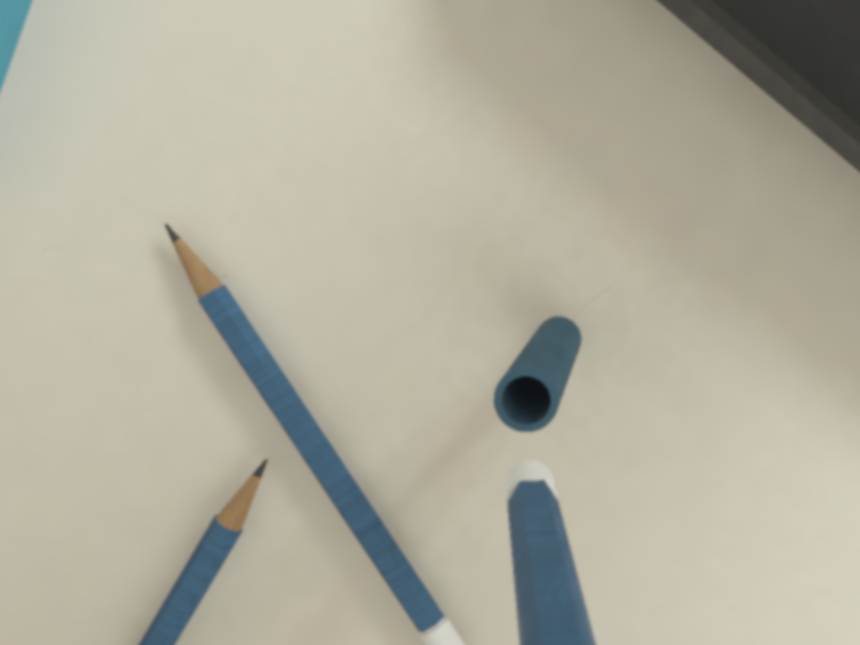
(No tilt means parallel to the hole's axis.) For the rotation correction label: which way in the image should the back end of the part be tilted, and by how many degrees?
Left, 8°
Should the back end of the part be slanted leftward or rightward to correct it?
It should be slanted leftward.
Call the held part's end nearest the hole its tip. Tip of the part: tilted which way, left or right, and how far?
8° to the left
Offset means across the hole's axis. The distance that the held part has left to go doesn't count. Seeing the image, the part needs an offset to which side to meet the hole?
The left
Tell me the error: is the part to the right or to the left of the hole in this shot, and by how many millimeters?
To the right, 1.0 millimeters
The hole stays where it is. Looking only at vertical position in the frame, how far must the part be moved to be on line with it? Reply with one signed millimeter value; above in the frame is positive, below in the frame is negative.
+11.1 mm
